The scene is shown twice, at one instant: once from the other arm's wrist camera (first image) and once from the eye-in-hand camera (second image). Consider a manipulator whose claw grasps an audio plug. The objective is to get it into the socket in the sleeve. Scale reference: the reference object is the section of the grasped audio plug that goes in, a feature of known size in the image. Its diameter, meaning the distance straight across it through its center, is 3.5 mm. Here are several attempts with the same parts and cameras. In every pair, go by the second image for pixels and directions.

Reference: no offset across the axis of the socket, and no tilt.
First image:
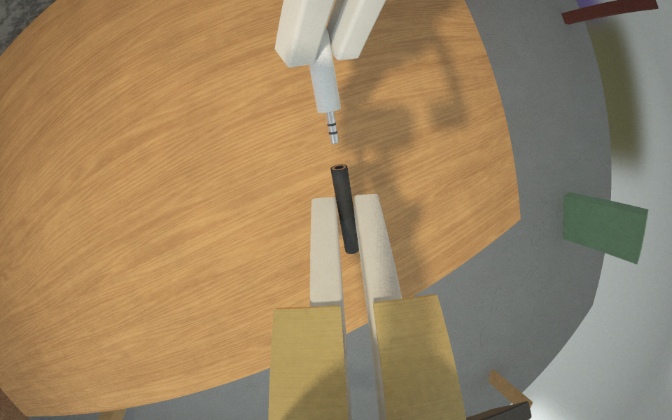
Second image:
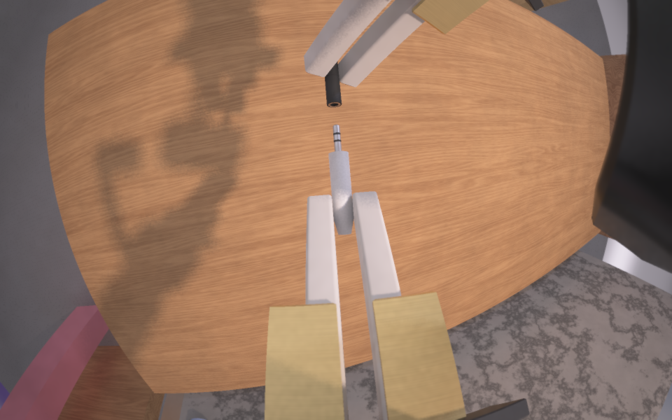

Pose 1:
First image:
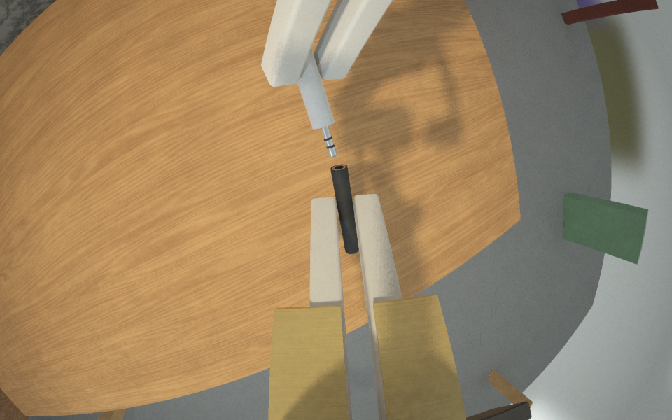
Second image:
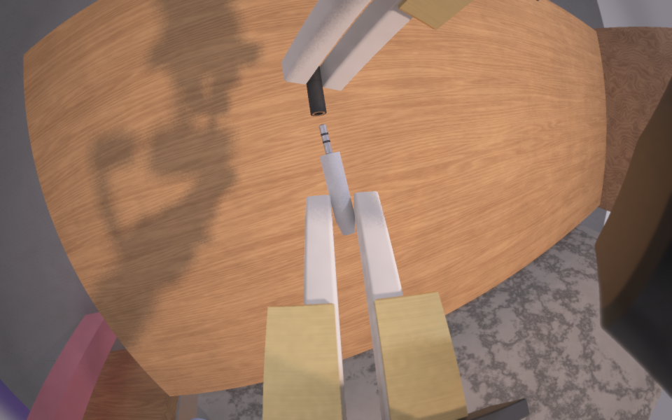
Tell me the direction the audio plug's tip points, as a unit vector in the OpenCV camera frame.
[-0.24, -0.96, -0.17]

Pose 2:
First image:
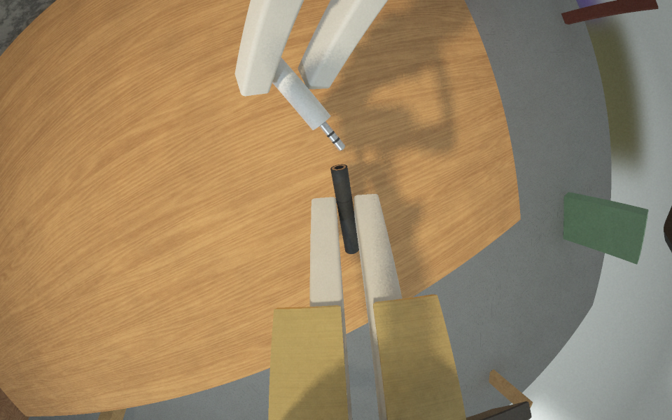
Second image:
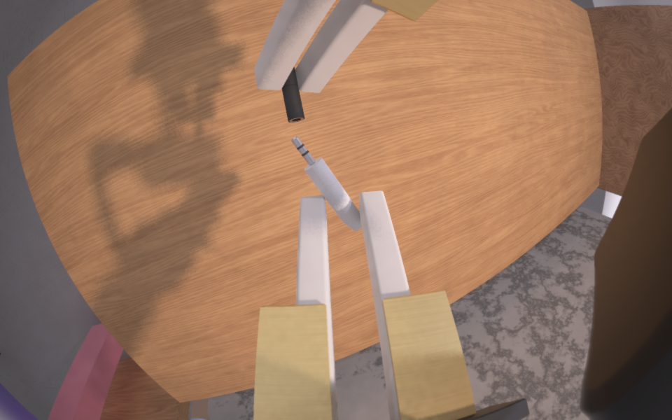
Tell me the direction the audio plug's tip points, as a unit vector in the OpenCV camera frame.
[-0.55, -0.74, -0.39]

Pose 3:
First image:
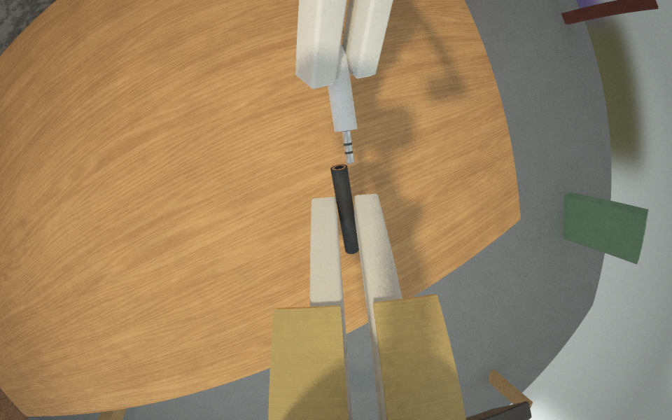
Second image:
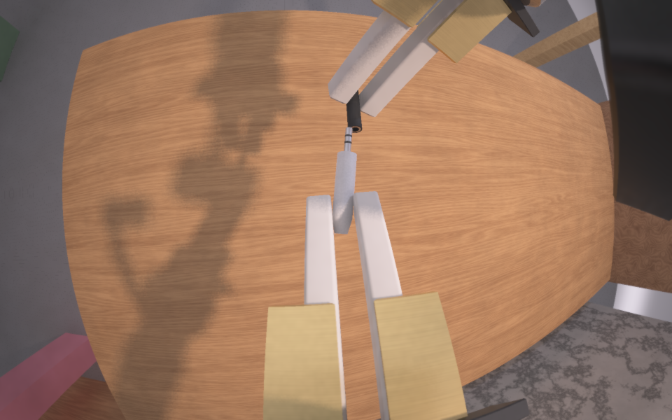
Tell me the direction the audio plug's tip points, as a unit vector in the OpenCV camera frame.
[0.08, -0.99, 0.11]
